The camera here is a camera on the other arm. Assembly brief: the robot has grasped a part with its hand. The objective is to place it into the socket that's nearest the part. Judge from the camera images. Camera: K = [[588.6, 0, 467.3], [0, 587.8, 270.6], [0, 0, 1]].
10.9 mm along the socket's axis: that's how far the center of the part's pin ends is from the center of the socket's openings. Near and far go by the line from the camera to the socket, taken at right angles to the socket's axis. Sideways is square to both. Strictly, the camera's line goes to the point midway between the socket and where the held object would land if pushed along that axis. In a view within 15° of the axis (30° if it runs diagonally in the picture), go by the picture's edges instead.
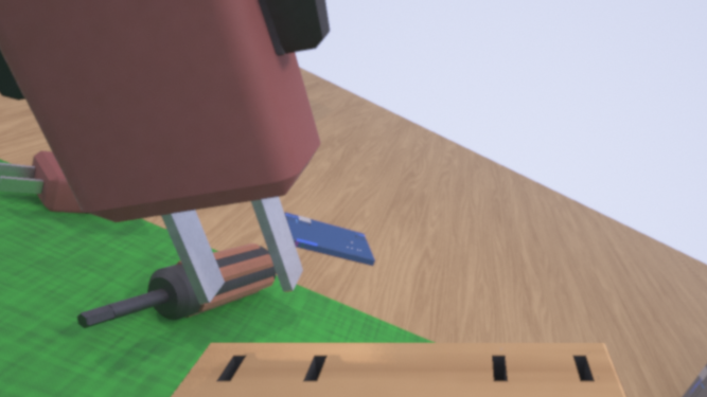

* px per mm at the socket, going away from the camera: 3.5
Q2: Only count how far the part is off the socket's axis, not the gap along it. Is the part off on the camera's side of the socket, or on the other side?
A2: the other side
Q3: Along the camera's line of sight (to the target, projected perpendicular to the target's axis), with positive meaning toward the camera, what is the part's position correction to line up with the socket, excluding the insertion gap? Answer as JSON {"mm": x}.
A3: {"mm": 5.9}
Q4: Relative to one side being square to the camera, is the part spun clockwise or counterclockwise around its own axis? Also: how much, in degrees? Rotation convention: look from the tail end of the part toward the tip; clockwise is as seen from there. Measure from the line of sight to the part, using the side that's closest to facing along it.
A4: clockwise, 26 deg
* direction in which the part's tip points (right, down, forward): [0.16, 0.87, 0.47]
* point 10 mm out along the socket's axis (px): [264, 310]
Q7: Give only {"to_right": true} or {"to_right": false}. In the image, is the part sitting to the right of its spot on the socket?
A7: {"to_right": false}
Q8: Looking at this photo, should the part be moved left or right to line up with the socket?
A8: It should be moved right.
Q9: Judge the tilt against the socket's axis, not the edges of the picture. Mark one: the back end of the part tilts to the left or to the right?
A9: left
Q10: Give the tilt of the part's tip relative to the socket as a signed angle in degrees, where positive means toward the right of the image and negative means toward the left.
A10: +10°
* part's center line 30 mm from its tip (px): [176, 88]
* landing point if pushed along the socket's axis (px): [263, 349]
